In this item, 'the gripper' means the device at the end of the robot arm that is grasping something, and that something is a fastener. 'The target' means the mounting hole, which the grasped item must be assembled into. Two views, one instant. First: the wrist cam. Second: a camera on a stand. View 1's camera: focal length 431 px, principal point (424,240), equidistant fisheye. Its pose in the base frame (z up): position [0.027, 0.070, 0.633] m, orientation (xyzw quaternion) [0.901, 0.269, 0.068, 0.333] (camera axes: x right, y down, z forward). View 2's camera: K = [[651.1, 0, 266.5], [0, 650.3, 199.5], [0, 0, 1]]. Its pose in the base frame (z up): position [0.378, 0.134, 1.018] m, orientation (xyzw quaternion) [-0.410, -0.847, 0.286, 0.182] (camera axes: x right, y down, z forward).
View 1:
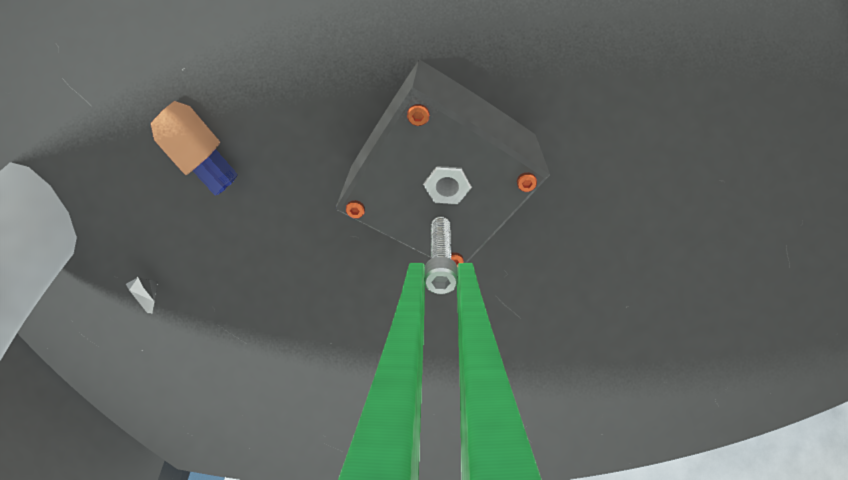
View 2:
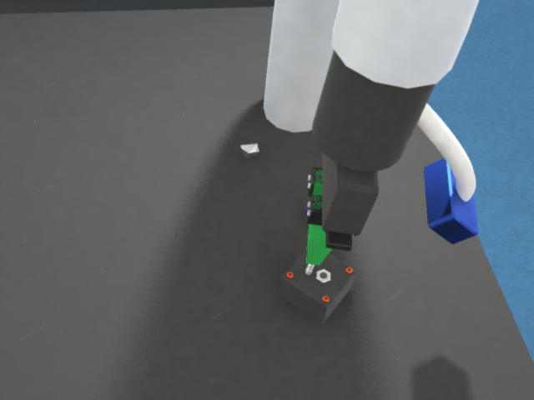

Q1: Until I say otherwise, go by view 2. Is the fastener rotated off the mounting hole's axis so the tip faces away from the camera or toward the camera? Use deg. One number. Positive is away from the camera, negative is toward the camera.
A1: +1
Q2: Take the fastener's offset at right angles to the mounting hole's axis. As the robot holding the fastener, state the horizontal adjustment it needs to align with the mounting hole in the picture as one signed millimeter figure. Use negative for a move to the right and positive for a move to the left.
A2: -14.2 mm
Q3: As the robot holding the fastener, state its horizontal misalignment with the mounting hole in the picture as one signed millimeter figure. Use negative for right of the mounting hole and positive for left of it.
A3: +14.2 mm
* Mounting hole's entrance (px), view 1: (447,187)
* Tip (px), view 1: (440,224)
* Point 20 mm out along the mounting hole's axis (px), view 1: (446,227)
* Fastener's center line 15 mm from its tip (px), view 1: (440,251)
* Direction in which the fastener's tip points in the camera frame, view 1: [0.03, -0.58, 0.81]
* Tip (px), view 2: (308,272)
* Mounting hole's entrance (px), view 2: (323,275)
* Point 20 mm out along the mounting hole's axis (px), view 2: (326,263)
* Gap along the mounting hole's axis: 0.4 mm
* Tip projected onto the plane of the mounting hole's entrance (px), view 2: (308,272)
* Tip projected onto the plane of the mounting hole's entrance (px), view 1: (440,223)
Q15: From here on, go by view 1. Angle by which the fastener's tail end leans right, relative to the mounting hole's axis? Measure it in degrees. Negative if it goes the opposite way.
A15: +1
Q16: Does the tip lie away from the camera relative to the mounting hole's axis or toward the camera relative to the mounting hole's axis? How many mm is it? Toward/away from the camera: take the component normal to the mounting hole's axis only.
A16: 14.2 mm away
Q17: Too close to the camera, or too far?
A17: Too far.
